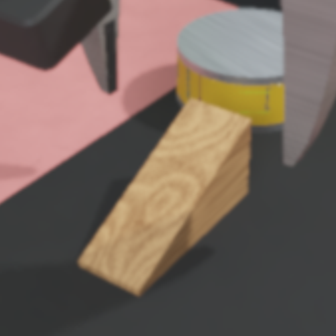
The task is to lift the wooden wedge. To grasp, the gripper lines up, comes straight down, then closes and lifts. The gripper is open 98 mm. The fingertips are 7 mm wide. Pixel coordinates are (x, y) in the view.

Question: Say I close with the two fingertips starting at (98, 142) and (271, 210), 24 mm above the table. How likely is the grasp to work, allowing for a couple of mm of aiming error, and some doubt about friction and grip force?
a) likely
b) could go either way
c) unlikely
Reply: a
